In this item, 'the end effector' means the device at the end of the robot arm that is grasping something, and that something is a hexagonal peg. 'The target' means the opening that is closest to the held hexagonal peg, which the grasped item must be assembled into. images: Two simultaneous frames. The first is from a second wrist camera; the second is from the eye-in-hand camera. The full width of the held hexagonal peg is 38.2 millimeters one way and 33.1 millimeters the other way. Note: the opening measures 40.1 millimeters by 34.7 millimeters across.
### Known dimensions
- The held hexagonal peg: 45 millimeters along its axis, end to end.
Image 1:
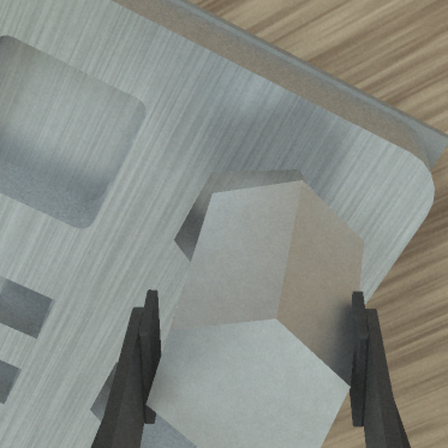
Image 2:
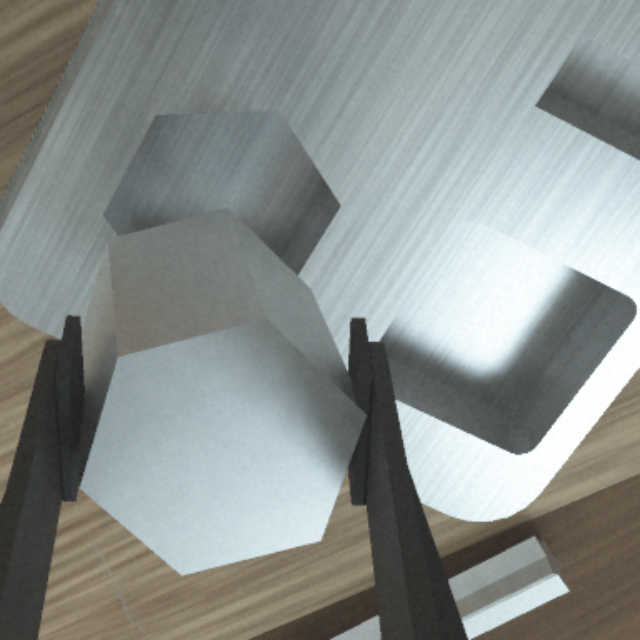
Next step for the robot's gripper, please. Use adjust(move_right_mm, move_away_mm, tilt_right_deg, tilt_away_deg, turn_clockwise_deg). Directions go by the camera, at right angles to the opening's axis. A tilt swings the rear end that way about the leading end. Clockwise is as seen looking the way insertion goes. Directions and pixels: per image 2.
adjust(4.1, -8.8, -6, 6, 11)
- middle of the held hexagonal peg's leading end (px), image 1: x=275, y=252
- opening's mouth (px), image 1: x=257, y=238
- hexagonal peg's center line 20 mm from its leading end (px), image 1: x=263, y=310
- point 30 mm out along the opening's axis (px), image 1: x=253, y=304
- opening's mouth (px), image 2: x=221, y=210
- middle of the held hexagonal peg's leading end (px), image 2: x=193, y=319
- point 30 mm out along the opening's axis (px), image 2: x=220, y=292
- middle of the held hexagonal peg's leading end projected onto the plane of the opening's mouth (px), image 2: x=196, y=256
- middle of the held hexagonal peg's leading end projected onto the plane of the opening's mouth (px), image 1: x=276, y=205
